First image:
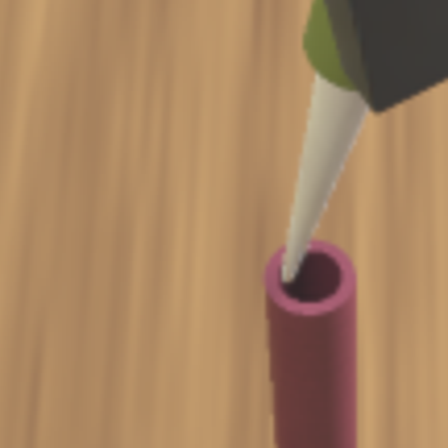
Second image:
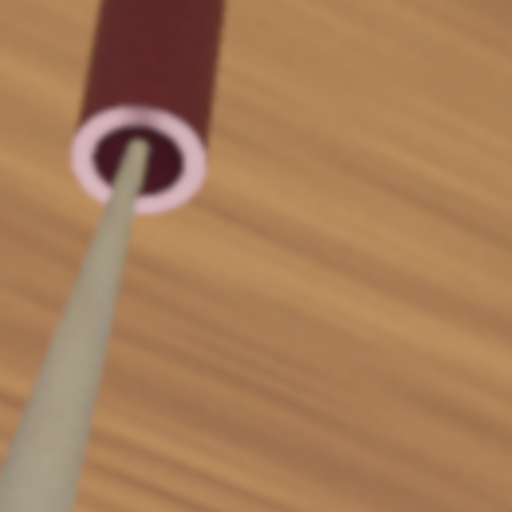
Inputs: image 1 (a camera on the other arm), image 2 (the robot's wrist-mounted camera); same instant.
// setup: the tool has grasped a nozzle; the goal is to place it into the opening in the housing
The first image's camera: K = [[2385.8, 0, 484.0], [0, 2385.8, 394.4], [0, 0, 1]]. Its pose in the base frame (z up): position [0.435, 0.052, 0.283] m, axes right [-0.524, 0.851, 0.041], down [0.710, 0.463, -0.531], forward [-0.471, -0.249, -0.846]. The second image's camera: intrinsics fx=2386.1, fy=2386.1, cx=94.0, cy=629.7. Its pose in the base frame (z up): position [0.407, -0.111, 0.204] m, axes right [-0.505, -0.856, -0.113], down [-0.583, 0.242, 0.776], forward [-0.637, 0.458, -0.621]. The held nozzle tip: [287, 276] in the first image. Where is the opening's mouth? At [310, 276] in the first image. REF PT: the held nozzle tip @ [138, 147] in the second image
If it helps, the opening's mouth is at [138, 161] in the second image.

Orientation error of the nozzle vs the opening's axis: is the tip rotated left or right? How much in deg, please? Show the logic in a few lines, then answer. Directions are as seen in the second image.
Tip at [138, 147]
30 mm back along its center line: [42, 466]
If it were straight, that would be at [94, 432]
The difference has a component of 46.4 px left
At about 14.47 px/mm, that's 46.4 / 14.47 = 3.2 mm
Its tail end leans asin(3.2 / 30) = 6° that way, so its tip points right
Answer: Right, 6 degrees
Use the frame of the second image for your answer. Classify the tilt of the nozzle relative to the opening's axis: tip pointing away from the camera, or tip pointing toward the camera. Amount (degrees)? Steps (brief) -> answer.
Tip at [138, 147]
30 mm back along its center line: [42, 466]
If it were straight, that would be at [94, 432]
The difference has a component of 47.7 px away from the camera
At about 9.81 px/mm, that's 47.7 / 9.81 = 4.9 mm
Its tail end leans asin(4.9 / 30) = 9° that way, so its tip points toward the camera
Answer: Toward, 9 degrees
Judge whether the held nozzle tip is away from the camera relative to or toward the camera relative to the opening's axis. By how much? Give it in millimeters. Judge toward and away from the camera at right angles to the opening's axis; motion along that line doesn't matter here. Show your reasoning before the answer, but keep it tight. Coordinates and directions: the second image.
The second image: tip at [138, 147], opening at [138, 161]
The first image: tip at [287, 276], opening at [310, 276]
Let g be the gap along the axis, d the offset away from the second image's camera, and s the offset to the right in the second image
s ≈ -0.1 mm
In the second image it looks -1.1 mm out along the axis: 0.65 g + 0.76 d = -1.1
In the first image it looks -2.5 mm across the axis (right is positive): 0.95 d - 0.31 s = -2.5
Solving: g = 1.4 mm, d = -2.7 mm
Answer: Toward, 2.7 mm
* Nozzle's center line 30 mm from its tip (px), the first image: [334, 121]
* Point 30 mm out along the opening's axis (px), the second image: [94, 443]
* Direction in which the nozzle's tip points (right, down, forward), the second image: [0.23, -0.84, 0.48]
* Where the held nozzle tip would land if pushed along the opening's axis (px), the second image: [140, 134]
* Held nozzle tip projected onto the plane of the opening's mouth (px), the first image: [287, 284]
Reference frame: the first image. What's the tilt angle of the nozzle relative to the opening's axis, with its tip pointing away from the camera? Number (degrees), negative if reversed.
3
